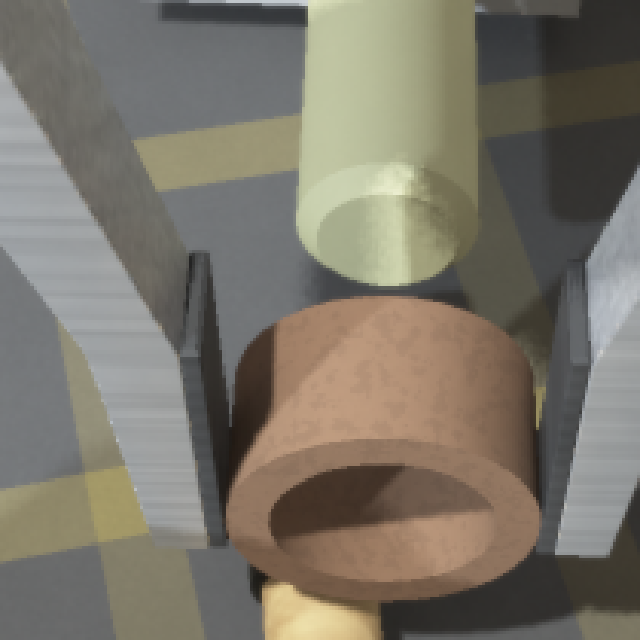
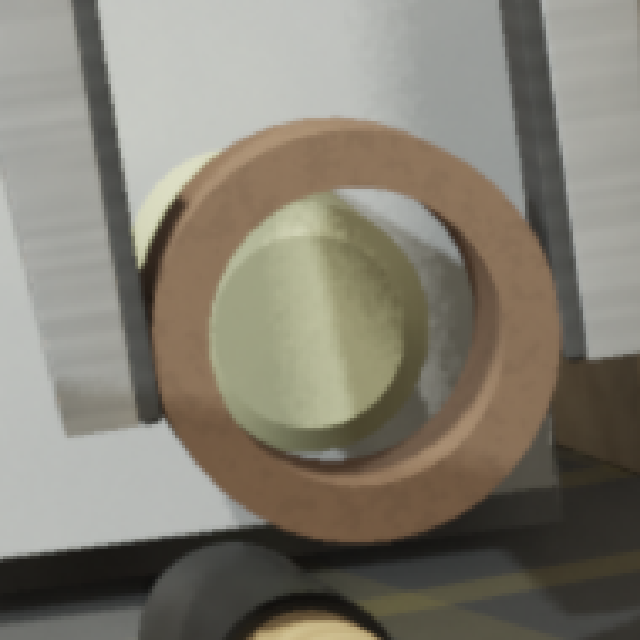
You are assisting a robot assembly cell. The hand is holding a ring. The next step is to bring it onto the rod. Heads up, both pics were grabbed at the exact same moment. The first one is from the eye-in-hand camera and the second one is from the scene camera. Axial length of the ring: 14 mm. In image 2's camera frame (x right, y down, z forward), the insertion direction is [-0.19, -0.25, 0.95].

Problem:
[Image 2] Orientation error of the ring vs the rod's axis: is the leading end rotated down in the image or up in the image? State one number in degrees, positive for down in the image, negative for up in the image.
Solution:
+1
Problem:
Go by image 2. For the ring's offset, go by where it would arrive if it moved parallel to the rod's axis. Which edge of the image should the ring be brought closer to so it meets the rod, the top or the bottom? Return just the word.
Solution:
bottom
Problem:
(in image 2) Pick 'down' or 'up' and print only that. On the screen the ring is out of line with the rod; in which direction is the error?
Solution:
up
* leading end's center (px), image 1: [384, 387]
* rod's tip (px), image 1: [387, 241]
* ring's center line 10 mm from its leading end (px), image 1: [383, 485]
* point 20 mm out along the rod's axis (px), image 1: [383, 418]
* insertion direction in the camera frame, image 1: [0.01, -0.85, 0.53]
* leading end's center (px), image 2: [332, 317]
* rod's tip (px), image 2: [309, 331]
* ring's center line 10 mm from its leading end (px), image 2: [350, 331]
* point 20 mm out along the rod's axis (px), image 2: [341, 364]
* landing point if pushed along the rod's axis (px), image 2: [303, 288]
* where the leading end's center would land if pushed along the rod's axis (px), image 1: [387, 220]
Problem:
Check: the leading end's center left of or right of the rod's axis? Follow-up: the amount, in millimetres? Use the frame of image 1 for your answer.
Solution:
0.0 mm
